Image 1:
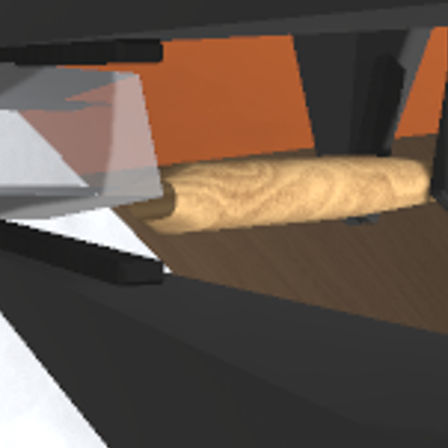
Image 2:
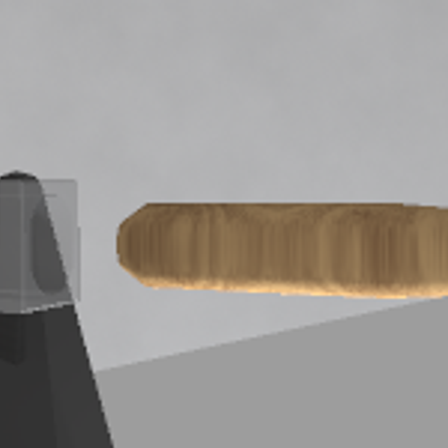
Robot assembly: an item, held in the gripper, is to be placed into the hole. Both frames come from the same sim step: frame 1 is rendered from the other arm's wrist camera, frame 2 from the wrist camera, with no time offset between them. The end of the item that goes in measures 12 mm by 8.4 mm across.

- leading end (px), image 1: (151, 199)
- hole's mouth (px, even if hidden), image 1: (91, 150)
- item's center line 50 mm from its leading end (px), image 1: (386, 184)
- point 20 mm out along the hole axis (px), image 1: (201, 154)
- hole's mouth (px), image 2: (52, 244)
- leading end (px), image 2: (126, 244)
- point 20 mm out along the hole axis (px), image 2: (179, 246)
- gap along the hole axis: 9 mm
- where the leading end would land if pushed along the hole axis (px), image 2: (75, 243)
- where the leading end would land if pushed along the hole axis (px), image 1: (101, 199)
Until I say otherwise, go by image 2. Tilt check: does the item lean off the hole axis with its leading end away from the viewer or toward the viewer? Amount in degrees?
away, 2.9°
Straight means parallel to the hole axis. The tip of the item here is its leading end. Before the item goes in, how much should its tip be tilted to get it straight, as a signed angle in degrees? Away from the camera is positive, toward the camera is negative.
-2.9°
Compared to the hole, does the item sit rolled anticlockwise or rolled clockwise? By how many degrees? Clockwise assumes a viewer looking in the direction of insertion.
0.0°
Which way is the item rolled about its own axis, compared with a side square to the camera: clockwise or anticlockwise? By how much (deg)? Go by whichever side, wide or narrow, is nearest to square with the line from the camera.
anticlockwise, 3.8°
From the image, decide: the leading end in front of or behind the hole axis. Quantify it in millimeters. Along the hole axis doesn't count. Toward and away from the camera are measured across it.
behind, 6 mm
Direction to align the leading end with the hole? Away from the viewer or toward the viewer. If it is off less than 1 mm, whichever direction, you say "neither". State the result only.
toward
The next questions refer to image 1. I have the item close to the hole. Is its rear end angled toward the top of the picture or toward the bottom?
Top
